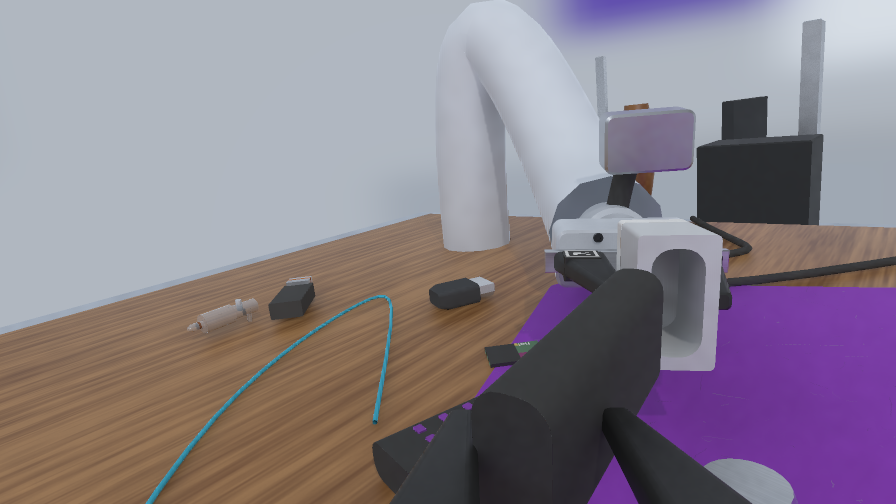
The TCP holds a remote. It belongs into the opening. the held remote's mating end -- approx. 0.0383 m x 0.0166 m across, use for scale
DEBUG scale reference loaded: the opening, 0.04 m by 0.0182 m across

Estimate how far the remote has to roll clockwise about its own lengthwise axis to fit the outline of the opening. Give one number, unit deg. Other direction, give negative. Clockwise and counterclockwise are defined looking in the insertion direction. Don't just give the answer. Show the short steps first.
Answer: Across its tip, its midline runs from (607, 323) to (661, 332)
Matched to the opening, that would run from (607, 323) to (661, 332)
So it's rolled about 0°
Answer: 0

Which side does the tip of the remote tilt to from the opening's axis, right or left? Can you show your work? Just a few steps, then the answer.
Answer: Tip at (633, 327)
50 mm back along its center line: (574, 404)
If it were straight, that would be at (678, 401)
The difference has a component of 98.7 px left
At about 4.56 px/mm, that's 98.7 / 4.56 = 21.6 mm
Its tail end leans asin(21.6 / 50) = 26° that way, so its tip points right
Answer: Right

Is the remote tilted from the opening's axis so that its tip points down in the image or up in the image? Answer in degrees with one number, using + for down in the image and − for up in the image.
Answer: -6

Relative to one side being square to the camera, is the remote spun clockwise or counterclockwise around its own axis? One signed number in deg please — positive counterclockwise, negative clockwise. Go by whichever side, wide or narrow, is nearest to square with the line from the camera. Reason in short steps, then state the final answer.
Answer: Across its tip, its midline runs from (607, 323) to (661, 332)
Square to the camera, that would run from (611, 311) to (657, 344)
So it's rolled about 31° counterclockwise
Answer: 31

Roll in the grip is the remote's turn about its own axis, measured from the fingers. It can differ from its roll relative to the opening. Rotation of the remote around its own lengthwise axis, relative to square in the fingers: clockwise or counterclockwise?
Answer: Counterclockwise
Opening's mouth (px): (676, 304)
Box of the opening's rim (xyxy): [648, 249, 706, 357]
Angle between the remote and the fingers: 33°
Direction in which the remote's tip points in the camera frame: [0.56, -0.25, 0.79]
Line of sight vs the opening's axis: 22°
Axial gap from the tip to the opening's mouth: 27.7 mm
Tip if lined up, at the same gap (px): (701, 329)
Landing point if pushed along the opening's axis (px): (618, 303)
